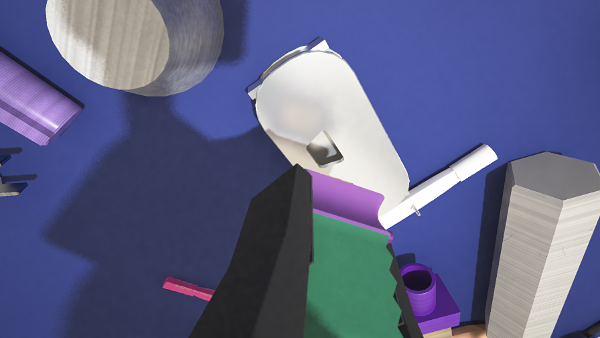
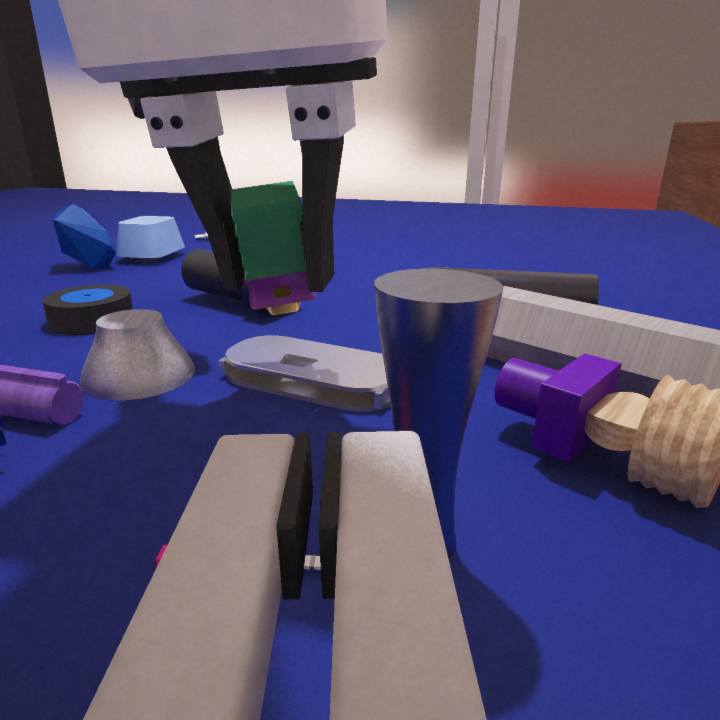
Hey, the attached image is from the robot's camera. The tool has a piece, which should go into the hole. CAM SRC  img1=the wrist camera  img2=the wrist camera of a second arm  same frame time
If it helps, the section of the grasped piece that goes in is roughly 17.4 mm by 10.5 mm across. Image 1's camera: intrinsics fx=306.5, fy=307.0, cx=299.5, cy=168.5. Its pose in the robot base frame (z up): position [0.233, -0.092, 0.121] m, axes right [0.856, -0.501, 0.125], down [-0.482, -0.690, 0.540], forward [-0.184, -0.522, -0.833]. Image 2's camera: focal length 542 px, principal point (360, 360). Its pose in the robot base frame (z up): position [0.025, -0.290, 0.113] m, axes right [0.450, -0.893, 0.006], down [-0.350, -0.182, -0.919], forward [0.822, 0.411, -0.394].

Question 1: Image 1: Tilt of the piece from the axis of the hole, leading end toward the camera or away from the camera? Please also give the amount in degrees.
toward, 6°
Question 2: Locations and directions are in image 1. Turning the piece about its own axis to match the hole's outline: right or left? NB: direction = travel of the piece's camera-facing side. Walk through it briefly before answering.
Across its leading end, its midline runs from (304, 178) to (348, 193)
Matched to the hole, that would run from (315, 170) to (338, 200)
So it's rolled about 37° left
So: right
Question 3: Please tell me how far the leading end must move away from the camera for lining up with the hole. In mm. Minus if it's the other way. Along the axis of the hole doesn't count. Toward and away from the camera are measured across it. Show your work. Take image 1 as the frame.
Image 1: leading end at (327, 186), hole at (324, 152)
Image 2: leading end at (284, 307), hole at (296, 360)
Let g be the gap along the axis, d the offset away from image 1's camera, and s the offset to the right in image 1
s ≈ -3.3 mm
In image 1 it looks 11.1 mm out along the axis: 0.53 g + 0.85 d + 0.02 s = 11.1
In image 2 it looks 24.4 mm out along the axis: 0.92 g - 0.28 d + 0.28 s = 24.4
Solving: g = 26.5 mm, d = -3.4 mm
So: 3.4
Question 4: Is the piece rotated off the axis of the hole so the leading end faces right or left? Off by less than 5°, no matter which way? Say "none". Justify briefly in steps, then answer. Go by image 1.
Leading end at (327, 186)
30 mm back along its center line: (325, 267)
If it were straight, that would be at (350, 254)
The difference has a component of 28.2 px left
At about 3.78 px/mm, that's 28.2 / 3.78 = 7.5 mm
Its rear end leans asin(7.5 / 30) = 14° that way, so its leading end points right
So: right
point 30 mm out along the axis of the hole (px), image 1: (341, 196)
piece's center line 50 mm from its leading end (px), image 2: (265, 200)
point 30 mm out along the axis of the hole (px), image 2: (294, 299)
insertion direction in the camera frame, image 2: [-0.01, 0.92, 0.39]
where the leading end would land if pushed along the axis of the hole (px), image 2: (286, 361)
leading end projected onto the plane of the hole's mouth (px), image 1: (314, 148)
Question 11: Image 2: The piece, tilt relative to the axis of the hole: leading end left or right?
right
